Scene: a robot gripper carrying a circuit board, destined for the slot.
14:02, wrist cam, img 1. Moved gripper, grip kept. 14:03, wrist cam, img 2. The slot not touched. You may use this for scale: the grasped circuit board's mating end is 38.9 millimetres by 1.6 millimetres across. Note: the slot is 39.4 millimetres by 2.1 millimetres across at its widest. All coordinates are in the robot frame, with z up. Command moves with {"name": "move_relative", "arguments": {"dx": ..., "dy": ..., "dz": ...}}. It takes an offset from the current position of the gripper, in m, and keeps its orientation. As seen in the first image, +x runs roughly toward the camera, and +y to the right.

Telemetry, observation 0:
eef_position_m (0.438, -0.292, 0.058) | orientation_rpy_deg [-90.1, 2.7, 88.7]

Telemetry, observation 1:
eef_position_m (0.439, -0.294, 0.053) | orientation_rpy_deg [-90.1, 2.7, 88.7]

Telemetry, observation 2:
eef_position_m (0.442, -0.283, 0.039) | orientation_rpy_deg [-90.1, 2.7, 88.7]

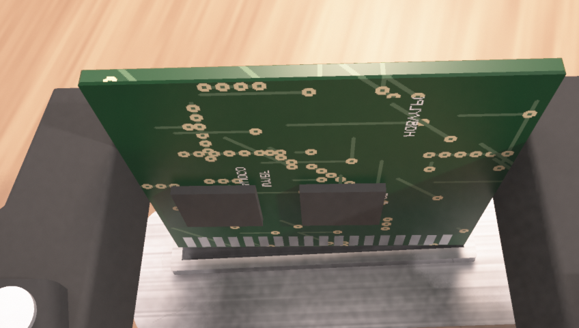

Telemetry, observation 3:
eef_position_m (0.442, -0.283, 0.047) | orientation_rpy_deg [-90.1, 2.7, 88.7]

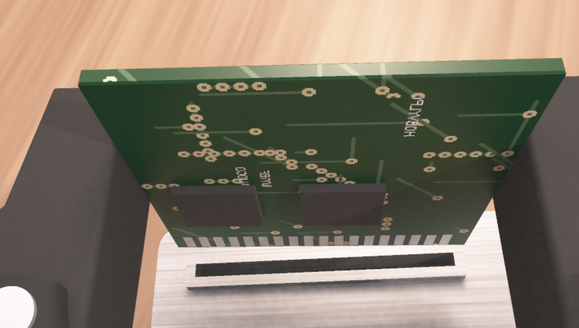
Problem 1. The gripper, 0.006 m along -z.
{"name": "move_relative", "arguments": {"dx": 0.000, "dy": 0.000, "dz": -0.006}}
